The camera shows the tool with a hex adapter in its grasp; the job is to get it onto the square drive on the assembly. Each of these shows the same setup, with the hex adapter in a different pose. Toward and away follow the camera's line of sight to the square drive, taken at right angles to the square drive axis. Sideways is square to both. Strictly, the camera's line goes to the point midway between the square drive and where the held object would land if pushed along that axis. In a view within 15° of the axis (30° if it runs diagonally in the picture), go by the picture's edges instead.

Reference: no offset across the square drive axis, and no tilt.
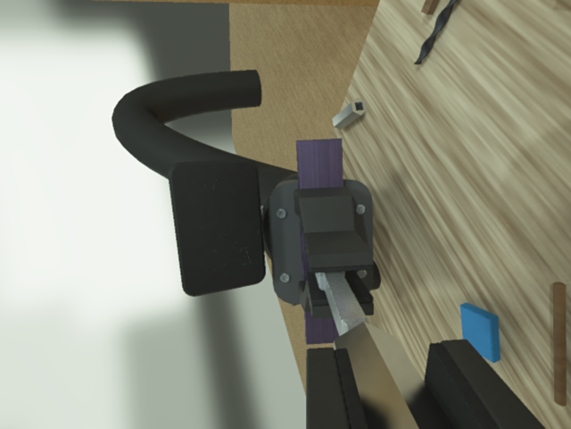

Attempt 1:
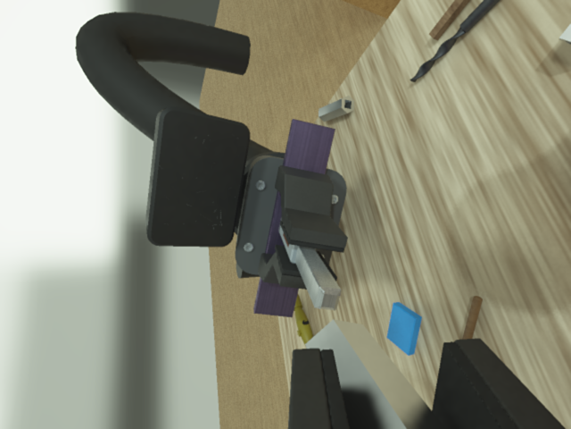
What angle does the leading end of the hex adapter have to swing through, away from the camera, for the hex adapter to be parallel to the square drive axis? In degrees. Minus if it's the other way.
+8
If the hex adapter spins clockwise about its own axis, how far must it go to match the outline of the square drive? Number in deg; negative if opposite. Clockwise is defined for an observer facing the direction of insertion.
+21
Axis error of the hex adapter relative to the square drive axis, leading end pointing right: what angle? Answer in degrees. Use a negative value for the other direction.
-5
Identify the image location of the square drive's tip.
x=329, y=301
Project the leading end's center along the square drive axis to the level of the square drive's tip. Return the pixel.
x=317, y=305
